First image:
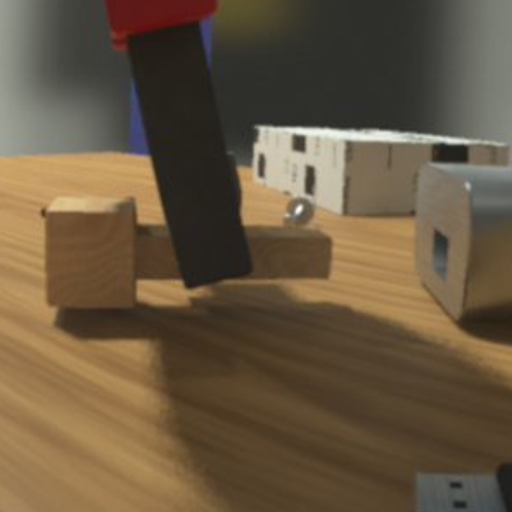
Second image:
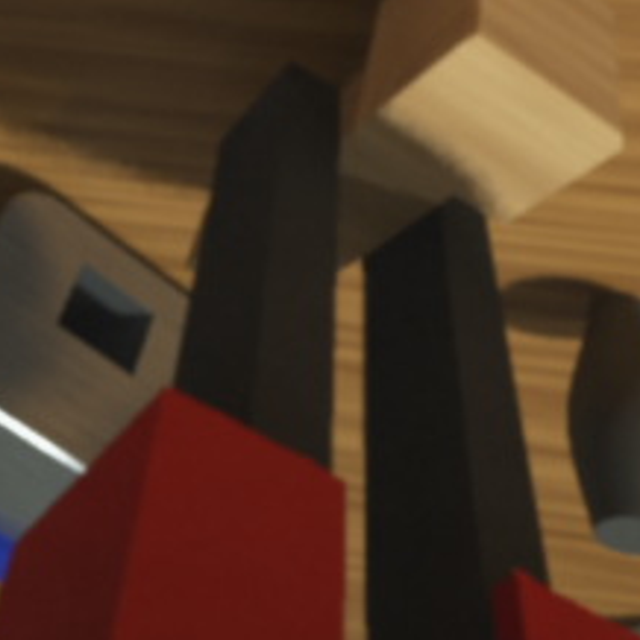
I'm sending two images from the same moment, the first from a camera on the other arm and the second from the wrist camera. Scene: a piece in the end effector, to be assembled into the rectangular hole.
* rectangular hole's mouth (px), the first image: (439, 254)
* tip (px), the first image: (323, 251)
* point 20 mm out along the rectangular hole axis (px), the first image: (373, 252)
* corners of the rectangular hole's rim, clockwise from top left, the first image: (434, 227), (449, 238), (445, 282), (431, 267)
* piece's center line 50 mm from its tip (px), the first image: (150, 250)
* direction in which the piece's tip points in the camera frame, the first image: [0.95, 0.02, 0.30]
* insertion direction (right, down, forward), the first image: [0.99, 0.04, 0.09]
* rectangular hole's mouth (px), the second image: (107, 319)
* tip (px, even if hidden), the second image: (235, 263)
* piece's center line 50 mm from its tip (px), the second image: (416, 124)
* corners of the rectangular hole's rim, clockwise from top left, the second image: (83, 262), (154, 314), (133, 377), (56, 323)
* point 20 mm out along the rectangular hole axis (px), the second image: (178, 288)
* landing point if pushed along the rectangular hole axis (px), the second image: (108, 319)
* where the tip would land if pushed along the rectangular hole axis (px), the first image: (439, 253)
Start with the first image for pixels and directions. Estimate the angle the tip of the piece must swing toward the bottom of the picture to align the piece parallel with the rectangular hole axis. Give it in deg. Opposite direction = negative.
1.9
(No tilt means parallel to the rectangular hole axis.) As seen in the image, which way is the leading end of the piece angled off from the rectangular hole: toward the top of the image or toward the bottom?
top
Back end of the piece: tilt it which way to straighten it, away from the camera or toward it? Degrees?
Away from the camera, 12.1°
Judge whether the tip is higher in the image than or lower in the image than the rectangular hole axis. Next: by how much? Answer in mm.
0.0 mm
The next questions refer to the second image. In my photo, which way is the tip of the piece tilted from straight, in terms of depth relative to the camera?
Away from the camera
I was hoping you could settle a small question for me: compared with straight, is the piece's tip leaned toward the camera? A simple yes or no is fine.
No
